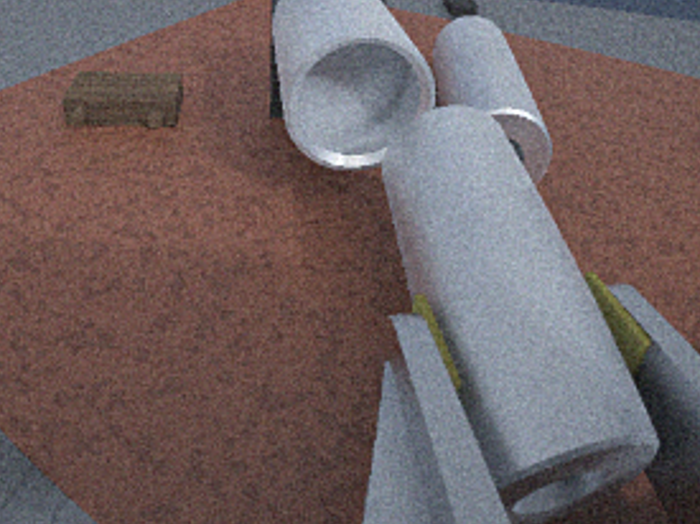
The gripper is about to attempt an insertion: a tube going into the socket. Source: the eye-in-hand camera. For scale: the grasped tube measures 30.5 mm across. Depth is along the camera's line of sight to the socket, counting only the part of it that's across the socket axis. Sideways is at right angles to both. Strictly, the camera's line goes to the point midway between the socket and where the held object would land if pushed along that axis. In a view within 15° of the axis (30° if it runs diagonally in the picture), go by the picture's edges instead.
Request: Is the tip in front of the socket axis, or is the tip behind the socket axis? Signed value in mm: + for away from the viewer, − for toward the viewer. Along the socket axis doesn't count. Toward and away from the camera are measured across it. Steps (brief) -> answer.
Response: Tip at (445, 161), socket at (361, 105)
Gap along the axis ≈ 13.0 mm
Pushed straight in, it lands at (430, 134)
Its miss has a component of 56.6 px away from the viewer
Scale that way ≈ 3.42 px/mm
Offset = 56.6 / 3.42 = 16.5 mm
Final answer: 16.5
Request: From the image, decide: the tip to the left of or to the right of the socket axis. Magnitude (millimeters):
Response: 12.2 mm right
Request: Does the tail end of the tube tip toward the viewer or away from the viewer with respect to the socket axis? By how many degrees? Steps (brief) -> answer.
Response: If it were straight, the tube would be seen about 38° from end-on
It's seen about 40° from end-on
Its tail end leans 40 - 38 = 2° away from the viewer, so its tip points toward the viewer
Final answer: 2 degrees away
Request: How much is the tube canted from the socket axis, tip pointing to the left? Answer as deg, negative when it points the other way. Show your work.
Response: Tip at (445, 161)
50 mm back along its center line: (508, 330)
If it were straight, that would be at (526, 315)
The difference has a component of 21.7 px to the left
At about 5.92 px/mm, that's 21.7 / 5.92 = 3.7 mm
Its tail end leans asin(3.7 / 50) = 4° that way, so its tip points to the right
Final answer: -4
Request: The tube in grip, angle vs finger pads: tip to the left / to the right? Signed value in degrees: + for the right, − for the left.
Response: 3
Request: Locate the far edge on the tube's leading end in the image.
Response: (463, 203)
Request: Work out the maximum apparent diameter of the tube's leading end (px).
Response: 129
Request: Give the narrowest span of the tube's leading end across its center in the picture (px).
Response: 98
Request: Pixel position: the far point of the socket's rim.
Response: (385, 152)
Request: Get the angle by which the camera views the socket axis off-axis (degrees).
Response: 29
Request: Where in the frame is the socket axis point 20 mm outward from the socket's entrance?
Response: (378, 148)
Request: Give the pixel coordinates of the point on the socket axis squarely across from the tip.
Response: (371, 132)
